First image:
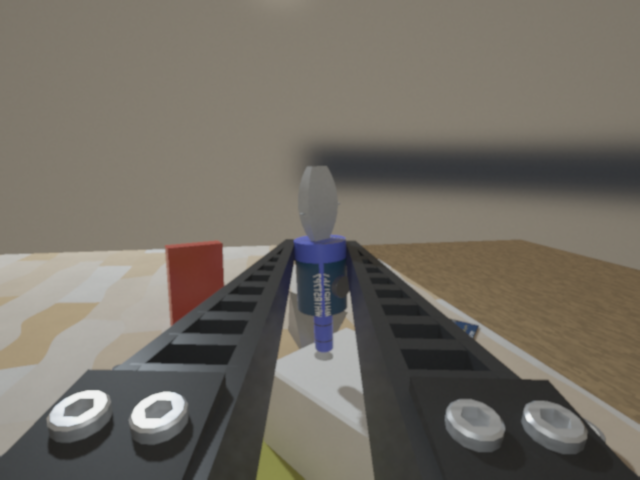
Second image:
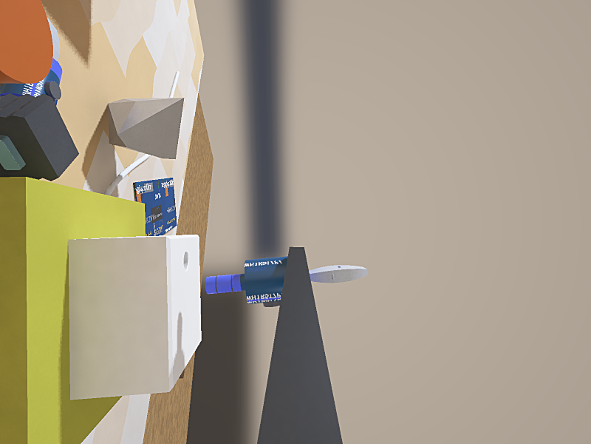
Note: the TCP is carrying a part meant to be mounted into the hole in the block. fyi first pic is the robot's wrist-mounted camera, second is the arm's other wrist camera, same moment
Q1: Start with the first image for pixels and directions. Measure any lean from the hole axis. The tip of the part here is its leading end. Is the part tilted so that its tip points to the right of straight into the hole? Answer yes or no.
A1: yes
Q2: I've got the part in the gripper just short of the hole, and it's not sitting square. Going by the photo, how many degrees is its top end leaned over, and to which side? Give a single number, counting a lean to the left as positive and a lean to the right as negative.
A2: 4°
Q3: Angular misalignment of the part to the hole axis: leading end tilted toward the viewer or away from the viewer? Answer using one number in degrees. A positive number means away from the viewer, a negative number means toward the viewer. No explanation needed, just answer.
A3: -1
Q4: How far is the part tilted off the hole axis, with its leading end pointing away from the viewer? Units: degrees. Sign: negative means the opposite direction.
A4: -1
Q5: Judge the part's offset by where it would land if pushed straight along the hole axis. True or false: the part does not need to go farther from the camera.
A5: False
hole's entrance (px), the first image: x=324, y=355
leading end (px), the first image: x=324, y=347
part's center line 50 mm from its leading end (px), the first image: x=319, y=221
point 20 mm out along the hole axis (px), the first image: x=325, y=312
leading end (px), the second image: x=207, y=285
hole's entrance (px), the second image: x=186, y=261
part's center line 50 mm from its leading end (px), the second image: x=321, y=274
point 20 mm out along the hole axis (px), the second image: x=230, y=259
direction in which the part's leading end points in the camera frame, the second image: [-0.99, 0.08, -0.06]
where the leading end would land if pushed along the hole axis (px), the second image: x=180, y=286
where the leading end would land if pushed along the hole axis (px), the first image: x=323, y=374
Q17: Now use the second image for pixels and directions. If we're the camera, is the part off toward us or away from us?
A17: toward us
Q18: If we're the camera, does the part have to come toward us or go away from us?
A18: away from us
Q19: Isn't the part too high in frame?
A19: No
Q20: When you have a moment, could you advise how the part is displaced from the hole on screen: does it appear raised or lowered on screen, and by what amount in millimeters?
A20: Lowered, 11 mm
